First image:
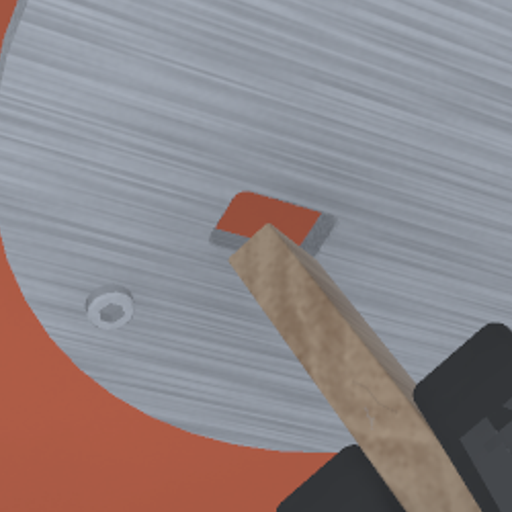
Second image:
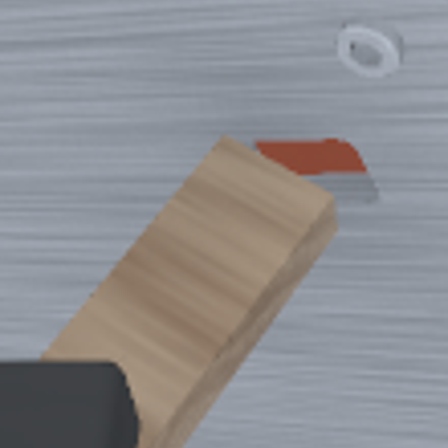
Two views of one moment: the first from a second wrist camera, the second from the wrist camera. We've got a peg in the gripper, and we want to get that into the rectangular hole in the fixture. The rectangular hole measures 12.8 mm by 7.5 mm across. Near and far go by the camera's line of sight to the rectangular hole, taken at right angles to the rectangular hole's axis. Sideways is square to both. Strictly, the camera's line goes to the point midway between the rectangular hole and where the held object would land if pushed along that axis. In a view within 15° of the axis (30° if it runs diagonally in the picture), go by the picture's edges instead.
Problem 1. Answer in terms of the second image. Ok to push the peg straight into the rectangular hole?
No. Swing the peg's tail end 10° right and 10° to the near side, pivoting on its tip. Roll it 24° counterclockwise, as seen from its tail end. Move the peg 1.2 mm right and 1.4 mm to the far side. Then guide it straight in.
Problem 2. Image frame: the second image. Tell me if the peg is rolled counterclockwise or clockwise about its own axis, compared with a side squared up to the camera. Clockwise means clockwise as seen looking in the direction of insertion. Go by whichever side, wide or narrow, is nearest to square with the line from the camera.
Counterclockwise
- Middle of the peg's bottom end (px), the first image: (273, 261)
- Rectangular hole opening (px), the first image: (274, 231)
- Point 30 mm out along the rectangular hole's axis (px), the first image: (385, 459)
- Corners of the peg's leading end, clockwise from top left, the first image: (226, 260), (268, 221), (318, 261), (279, 297)
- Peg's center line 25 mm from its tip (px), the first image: (420, 453)
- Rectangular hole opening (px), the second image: (301, 173)
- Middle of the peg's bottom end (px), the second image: (280, 183)
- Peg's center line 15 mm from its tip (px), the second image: (164, 333)
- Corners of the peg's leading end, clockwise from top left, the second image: (222, 132), (334, 194), (338, 233), (229, 172)
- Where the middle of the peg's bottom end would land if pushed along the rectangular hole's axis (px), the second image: (293, 158)
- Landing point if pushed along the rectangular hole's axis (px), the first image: (266, 244)
